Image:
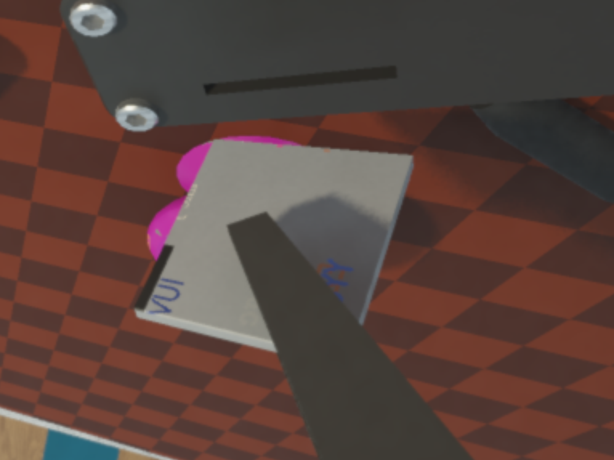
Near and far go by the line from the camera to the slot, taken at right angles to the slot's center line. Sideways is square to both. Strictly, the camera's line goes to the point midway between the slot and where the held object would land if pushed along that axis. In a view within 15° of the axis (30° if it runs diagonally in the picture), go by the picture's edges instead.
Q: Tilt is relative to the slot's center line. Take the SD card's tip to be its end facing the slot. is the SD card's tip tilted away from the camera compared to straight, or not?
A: yes

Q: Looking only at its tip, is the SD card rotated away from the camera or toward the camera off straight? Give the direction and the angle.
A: Away from the camera, 6.3°

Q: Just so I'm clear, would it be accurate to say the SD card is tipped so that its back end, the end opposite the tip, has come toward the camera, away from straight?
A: Yes

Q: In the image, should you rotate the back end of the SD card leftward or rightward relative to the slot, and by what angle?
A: Rightward, 12.5°

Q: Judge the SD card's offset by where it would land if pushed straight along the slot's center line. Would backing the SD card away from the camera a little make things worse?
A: No

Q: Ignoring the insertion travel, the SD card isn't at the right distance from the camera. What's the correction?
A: Move it farther from the camera.

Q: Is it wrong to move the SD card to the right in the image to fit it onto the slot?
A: Yes
